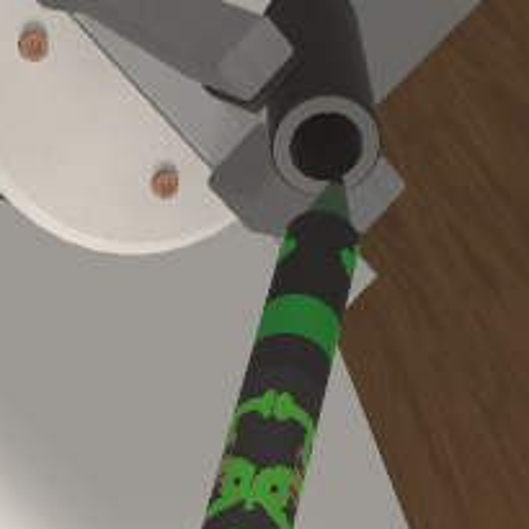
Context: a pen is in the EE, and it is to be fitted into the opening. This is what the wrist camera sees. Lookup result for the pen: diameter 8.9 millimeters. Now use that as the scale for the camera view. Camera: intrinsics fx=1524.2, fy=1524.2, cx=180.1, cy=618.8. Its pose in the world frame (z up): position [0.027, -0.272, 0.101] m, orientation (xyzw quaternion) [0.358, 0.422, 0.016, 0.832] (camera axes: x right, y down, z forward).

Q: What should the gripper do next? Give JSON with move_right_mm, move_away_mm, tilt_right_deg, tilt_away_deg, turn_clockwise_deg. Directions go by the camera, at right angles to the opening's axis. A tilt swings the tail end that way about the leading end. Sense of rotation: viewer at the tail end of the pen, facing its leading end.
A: {"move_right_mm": -1.1, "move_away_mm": 4.8, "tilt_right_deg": 15, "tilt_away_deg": -8, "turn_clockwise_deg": 0}
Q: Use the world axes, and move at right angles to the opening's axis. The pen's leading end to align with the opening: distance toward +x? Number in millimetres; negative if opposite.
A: 3
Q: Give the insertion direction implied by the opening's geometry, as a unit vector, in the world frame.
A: [0.32, -0.94, -0.14]
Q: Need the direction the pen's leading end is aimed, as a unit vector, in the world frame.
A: [0.33, -0.85, -0.42]
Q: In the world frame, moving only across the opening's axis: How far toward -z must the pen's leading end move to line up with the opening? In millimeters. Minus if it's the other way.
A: -3
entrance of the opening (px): (326, 146)
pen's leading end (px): (339, 175)
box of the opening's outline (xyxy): [289, 111, 363, 180]
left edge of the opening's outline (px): (289, 154)
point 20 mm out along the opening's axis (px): (337, 223)
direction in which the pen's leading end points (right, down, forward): [0.22, -0.79, 0.57]
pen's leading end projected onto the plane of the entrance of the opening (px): (329, 111)
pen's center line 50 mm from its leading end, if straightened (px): (378, 424)
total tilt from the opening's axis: 17 degrees
